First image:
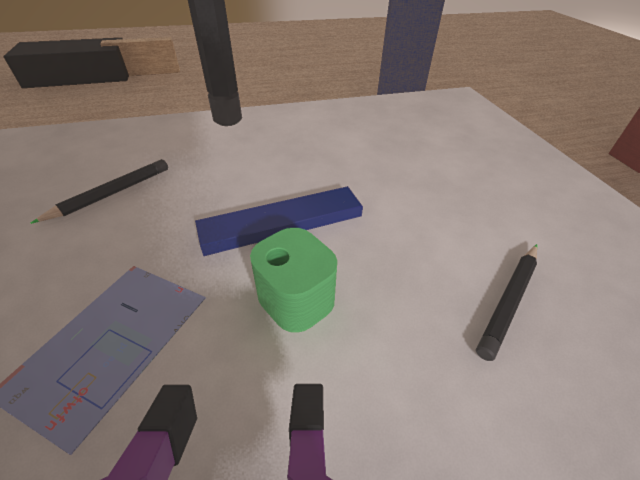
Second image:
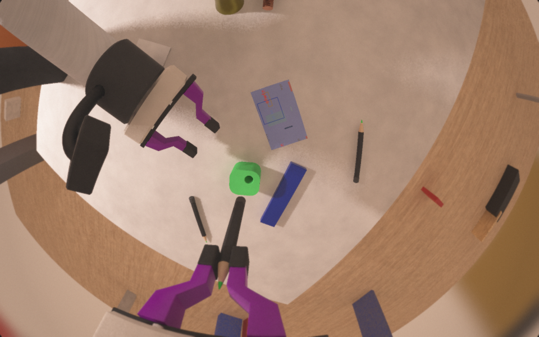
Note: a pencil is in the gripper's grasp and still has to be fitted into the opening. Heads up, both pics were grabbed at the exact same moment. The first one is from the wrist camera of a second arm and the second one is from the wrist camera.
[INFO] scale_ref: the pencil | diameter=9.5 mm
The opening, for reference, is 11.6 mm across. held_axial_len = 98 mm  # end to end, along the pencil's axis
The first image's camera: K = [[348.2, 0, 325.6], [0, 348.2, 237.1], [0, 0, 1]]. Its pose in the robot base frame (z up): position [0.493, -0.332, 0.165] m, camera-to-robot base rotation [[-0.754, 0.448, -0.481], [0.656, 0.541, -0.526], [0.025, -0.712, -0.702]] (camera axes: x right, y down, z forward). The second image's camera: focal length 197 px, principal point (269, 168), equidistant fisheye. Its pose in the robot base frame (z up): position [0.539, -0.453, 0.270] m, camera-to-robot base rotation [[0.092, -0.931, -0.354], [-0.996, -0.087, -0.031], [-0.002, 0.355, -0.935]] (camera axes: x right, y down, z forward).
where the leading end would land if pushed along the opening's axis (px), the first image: (255, 270)
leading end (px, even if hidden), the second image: (240, 200)
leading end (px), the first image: (228, 120)
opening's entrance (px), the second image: (248, 179)
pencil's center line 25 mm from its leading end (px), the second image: (237, 215)
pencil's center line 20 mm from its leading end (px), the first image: (216, 55)
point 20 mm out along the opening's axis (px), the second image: (247, 186)
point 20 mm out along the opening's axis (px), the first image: (274, 227)
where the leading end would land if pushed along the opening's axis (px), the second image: (248, 170)
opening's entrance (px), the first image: (277, 256)
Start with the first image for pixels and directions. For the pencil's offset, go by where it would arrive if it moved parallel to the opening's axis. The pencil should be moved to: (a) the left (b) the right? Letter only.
b
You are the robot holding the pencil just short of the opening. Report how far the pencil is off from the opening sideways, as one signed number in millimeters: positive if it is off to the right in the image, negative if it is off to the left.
-11.7 mm
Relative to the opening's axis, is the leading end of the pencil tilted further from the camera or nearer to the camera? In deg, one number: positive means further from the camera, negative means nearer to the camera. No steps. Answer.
0
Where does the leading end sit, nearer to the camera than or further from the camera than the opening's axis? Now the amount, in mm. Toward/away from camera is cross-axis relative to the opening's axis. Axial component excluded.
7.2 mm nearer
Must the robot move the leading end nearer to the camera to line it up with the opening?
no
